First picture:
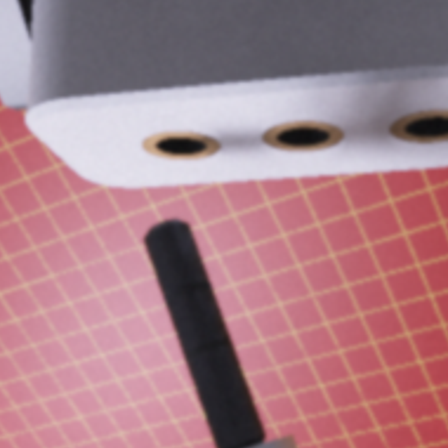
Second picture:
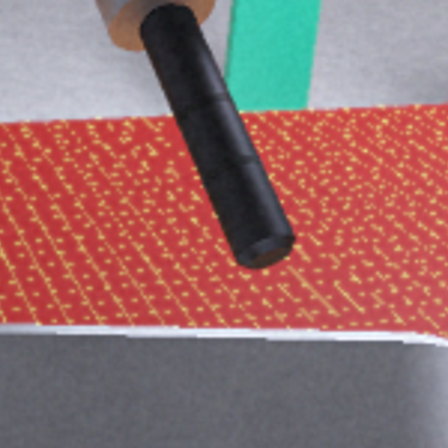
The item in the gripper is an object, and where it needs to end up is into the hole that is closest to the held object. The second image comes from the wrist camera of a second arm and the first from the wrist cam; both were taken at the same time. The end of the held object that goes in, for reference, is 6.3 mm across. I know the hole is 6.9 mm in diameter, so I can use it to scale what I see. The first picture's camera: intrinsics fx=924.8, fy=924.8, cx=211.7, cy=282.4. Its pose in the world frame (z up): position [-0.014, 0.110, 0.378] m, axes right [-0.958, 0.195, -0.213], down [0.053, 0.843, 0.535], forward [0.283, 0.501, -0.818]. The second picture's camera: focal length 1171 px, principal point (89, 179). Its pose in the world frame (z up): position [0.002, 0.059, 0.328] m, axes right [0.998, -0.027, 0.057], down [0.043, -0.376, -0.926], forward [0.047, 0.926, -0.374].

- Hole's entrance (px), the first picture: (181, 146)
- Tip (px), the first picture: (164, 225)
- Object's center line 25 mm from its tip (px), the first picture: (230, 412)
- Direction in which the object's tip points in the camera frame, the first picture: [-0.33, -0.92, 0.22]
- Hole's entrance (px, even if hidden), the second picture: (253, 368)
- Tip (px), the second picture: (270, 258)
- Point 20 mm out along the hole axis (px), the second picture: (247, 172)
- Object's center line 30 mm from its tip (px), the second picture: (162, 16)
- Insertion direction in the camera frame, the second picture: [-0.02, 0.92, -0.38]
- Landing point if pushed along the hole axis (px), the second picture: (274, 368)
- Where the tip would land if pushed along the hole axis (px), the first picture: (166, 146)

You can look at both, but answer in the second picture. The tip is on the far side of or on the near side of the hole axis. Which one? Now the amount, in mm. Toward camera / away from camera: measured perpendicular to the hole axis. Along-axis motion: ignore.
0 mm

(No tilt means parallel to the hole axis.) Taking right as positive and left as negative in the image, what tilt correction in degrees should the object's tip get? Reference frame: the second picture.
-20°

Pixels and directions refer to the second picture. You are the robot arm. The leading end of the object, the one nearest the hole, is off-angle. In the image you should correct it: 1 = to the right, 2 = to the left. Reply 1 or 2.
2

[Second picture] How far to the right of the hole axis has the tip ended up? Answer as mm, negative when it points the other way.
+2

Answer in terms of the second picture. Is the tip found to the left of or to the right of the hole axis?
Right

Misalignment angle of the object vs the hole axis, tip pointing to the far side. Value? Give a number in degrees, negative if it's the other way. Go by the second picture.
-2

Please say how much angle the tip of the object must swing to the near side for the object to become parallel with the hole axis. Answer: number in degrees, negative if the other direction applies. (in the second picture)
-2
